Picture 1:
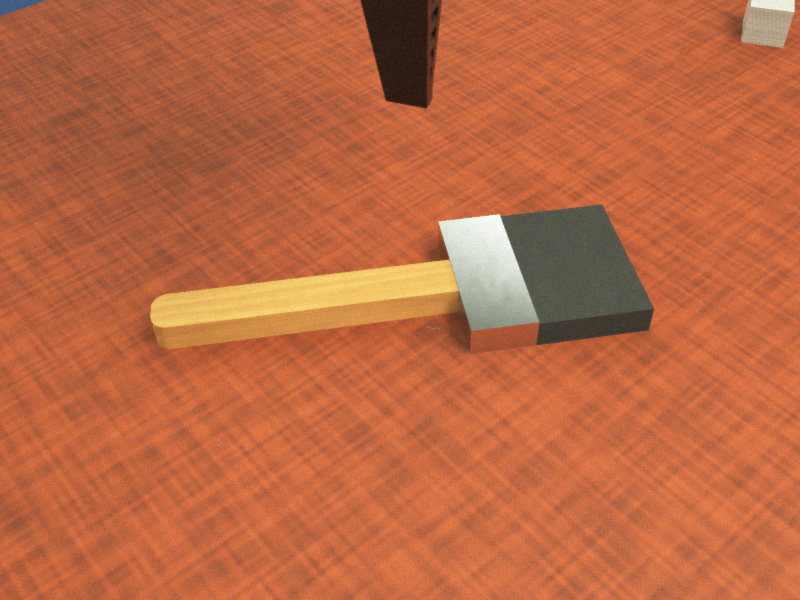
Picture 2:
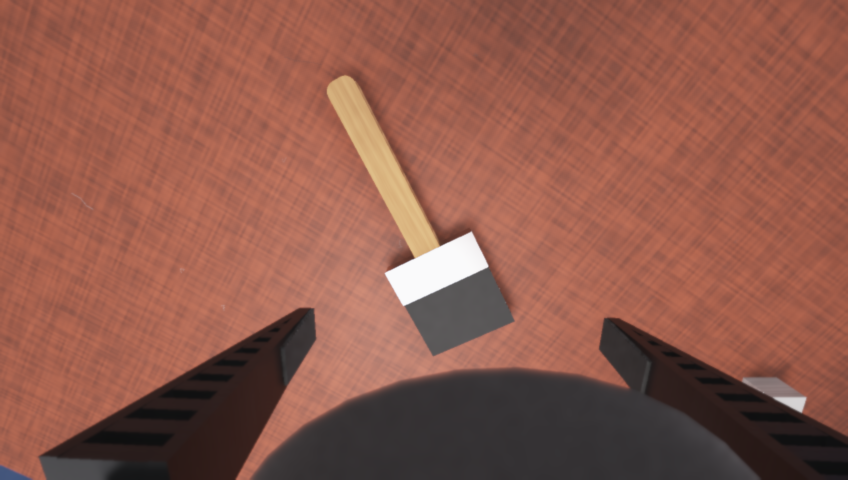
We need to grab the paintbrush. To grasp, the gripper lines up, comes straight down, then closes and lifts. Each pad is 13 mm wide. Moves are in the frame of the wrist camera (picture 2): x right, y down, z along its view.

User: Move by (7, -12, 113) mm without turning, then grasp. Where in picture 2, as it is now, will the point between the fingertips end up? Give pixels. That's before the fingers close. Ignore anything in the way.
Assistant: (452, 268)

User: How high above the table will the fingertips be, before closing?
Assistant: 5 mm

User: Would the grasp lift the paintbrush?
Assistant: Yes

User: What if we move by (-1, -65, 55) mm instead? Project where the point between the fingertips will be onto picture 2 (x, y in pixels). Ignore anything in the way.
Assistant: (445, 174)

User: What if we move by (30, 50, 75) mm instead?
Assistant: (496, 382)

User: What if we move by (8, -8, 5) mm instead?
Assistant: (478, 302)

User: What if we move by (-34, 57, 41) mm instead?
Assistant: (377, 427)

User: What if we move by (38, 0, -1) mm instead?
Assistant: (566, 329)

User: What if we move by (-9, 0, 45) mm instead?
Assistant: (429, 304)

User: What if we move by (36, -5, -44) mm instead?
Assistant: (637, 355)

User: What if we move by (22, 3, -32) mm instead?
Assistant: (552, 373)
